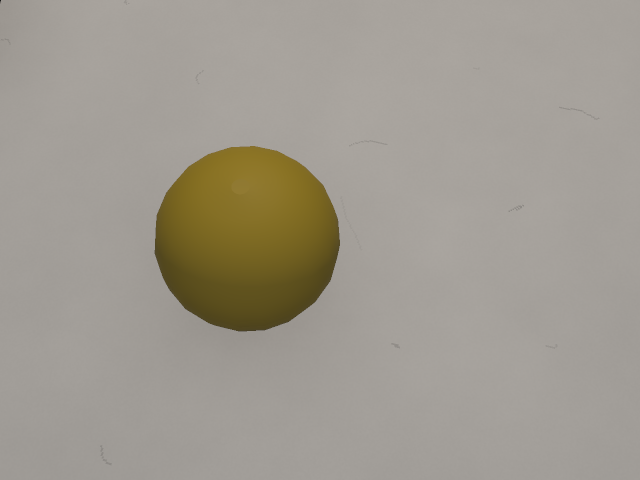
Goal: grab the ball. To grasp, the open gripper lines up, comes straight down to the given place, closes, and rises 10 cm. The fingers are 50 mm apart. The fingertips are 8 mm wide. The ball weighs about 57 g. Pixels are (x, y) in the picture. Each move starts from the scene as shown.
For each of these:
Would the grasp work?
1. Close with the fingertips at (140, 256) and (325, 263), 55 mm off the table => No.
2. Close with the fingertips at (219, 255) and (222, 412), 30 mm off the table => No.
